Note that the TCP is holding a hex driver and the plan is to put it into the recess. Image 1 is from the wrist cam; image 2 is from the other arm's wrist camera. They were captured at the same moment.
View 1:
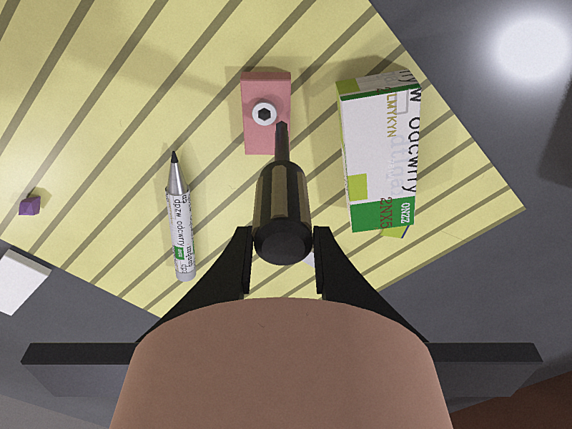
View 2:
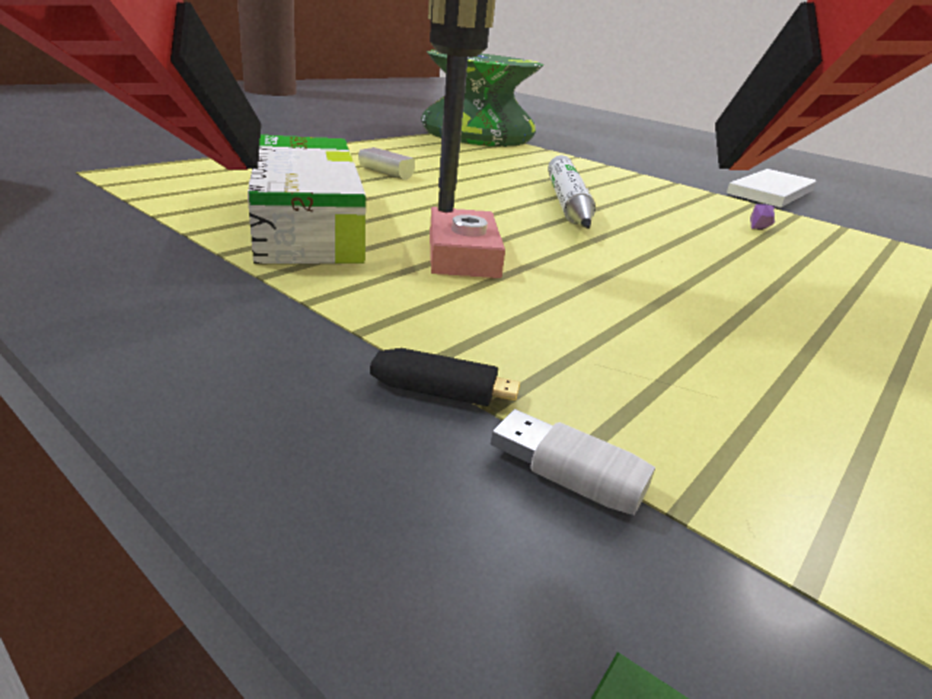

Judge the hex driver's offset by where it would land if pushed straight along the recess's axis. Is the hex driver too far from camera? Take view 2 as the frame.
Yes
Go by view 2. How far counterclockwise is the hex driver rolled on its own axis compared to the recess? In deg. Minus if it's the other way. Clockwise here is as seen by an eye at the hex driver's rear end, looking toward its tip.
1
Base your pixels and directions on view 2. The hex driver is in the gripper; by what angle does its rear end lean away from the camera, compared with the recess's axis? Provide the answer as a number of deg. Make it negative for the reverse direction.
-4
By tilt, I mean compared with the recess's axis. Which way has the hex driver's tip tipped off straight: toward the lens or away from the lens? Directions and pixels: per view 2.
Away from the lens, by 4°.
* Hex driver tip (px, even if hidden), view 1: (281,126)
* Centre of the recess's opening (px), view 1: (264,114)
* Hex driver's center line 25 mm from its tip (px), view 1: (281,144)
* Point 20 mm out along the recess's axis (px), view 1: (263,130)
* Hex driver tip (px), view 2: (445,210)
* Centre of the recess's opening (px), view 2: (470,220)
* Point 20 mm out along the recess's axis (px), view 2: (475,172)
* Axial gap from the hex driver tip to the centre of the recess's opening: 0.0012 m
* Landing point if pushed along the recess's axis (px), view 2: (445,213)
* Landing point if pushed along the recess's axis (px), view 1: (281,125)
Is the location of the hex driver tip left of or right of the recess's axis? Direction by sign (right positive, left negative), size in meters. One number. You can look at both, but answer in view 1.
0.0106
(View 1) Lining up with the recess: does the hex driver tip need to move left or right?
Left
